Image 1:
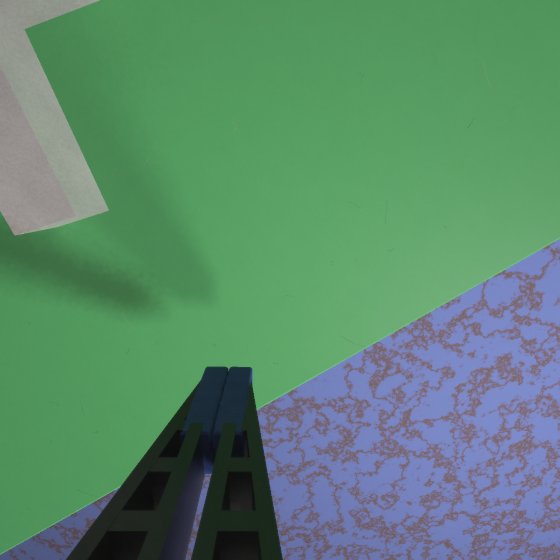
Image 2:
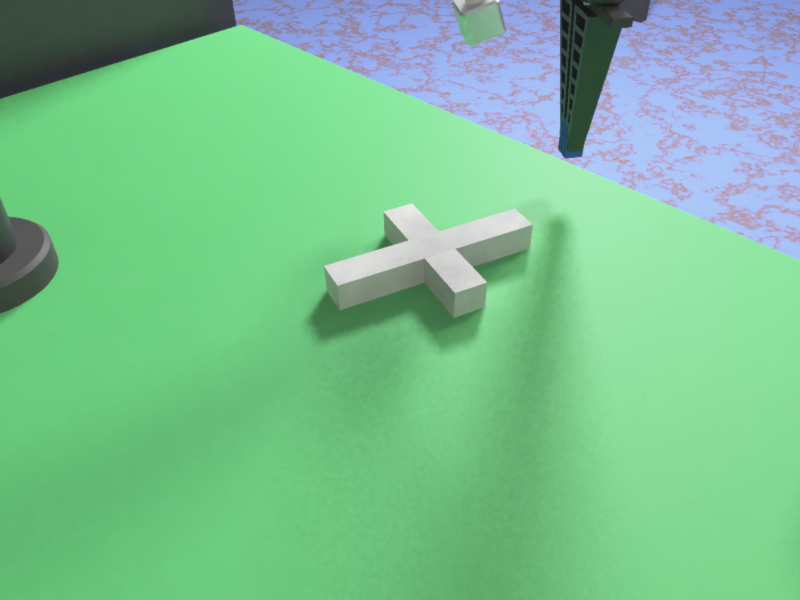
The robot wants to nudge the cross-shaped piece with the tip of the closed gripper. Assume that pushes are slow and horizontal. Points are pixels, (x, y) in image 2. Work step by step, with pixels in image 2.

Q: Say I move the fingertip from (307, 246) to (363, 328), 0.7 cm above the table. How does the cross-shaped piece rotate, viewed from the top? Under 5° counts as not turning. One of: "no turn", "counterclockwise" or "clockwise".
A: Center of mass: (431, 256)
Looking along the push, its line passes 6.6 cm right of the center of mass.
Pushing on the right turns it counterclockwise.
Answer: counterclockwise
